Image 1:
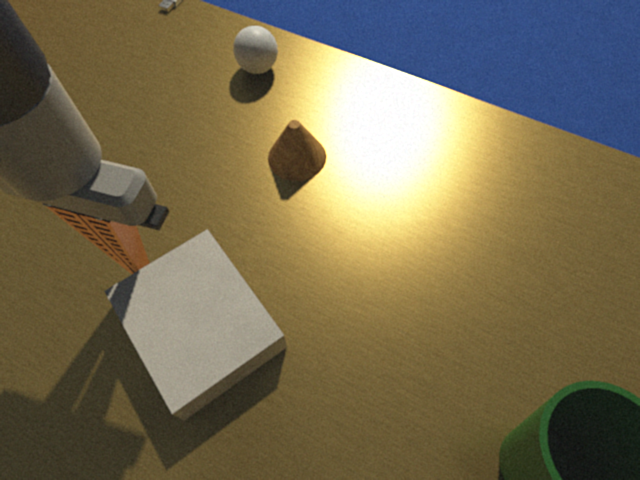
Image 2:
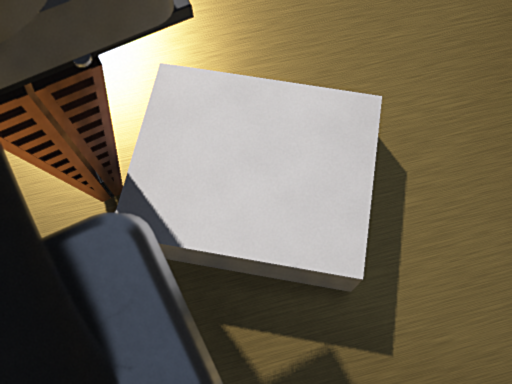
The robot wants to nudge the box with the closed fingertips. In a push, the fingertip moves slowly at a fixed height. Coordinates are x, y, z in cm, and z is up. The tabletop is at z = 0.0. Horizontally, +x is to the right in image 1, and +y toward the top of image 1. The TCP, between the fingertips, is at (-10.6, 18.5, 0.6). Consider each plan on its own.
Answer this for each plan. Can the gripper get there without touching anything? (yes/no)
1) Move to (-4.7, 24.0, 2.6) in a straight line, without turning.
yes
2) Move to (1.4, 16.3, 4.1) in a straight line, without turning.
no
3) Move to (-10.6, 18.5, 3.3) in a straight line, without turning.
yes
